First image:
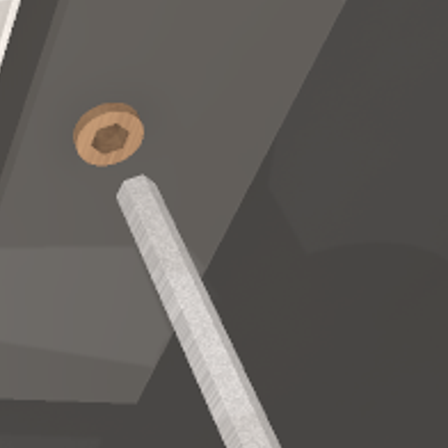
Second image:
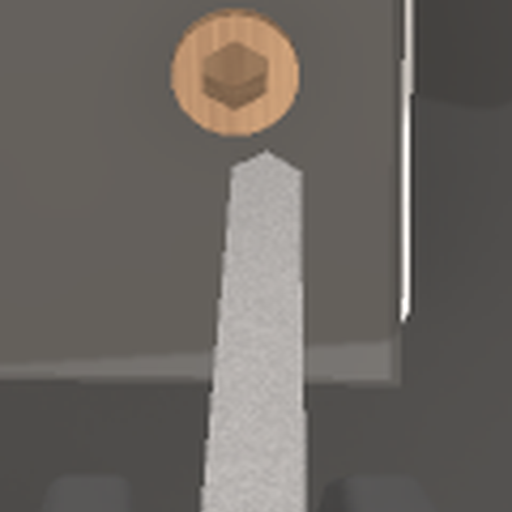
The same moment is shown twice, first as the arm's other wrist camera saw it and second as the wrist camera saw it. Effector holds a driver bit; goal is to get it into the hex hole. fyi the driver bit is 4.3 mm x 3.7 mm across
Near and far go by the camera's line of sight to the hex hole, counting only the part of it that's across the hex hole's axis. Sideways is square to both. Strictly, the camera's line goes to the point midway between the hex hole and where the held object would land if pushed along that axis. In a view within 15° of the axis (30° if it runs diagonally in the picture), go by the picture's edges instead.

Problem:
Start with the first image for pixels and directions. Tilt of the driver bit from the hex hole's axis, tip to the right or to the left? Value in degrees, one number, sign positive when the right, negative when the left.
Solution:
-2

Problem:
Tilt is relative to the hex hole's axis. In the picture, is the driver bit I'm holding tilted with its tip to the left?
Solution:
Yes

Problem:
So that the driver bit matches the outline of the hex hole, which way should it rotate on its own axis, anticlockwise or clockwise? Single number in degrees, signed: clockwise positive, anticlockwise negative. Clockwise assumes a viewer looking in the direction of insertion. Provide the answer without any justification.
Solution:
-3

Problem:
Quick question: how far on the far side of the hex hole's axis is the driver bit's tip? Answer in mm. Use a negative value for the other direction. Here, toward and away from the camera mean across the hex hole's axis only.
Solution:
-3.3

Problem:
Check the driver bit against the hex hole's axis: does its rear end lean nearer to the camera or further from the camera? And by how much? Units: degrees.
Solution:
further, 2°
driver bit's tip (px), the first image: (134, 188)
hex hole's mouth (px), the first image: (110, 139)
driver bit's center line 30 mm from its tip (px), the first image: (230, 398)
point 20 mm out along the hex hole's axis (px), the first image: (155, 254)
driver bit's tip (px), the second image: (265, 186)
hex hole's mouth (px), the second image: (235, 75)
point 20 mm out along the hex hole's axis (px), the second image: (242, 177)
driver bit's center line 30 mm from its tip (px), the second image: (256, 414)
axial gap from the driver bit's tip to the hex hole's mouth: 12.7 mm
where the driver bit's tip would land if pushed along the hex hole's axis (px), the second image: (258, 121)
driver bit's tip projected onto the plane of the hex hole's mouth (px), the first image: (106, 117)
